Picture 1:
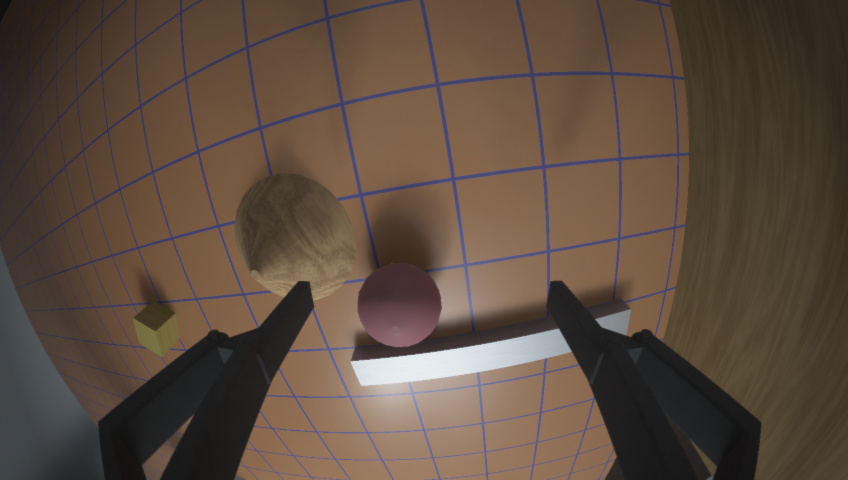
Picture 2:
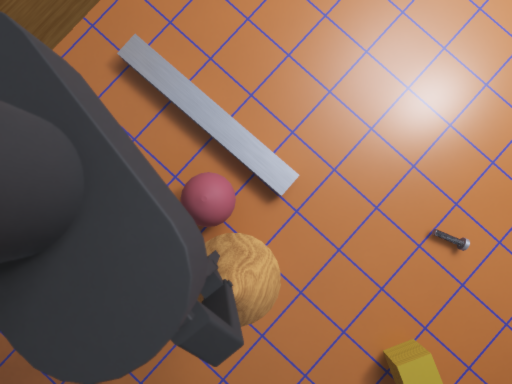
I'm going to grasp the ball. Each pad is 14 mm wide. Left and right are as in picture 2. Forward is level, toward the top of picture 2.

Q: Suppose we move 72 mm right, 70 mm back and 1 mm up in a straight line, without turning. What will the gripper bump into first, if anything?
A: Nothing
